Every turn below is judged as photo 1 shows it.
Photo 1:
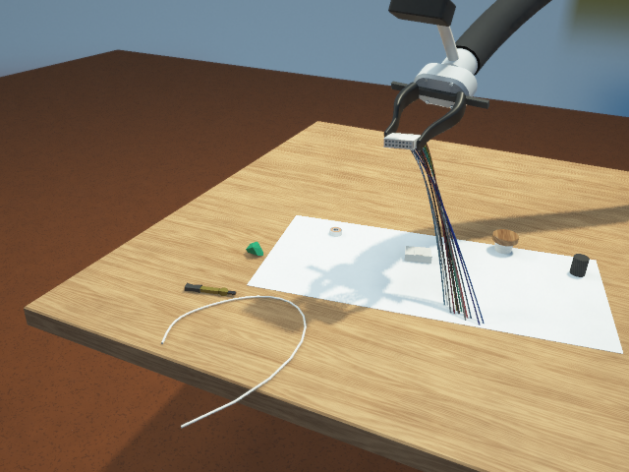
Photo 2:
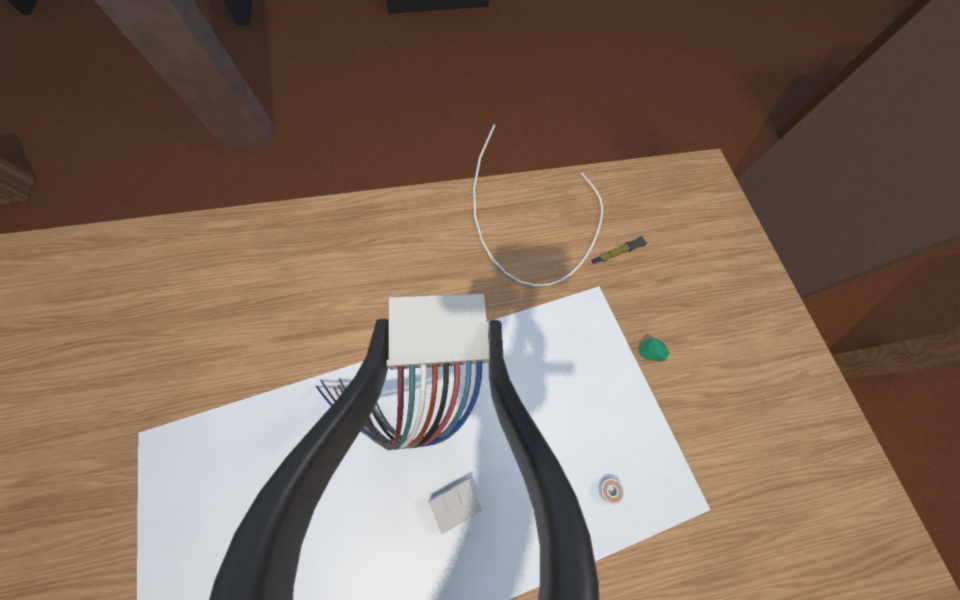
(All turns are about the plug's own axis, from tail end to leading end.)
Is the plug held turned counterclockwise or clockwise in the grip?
counterclockwise
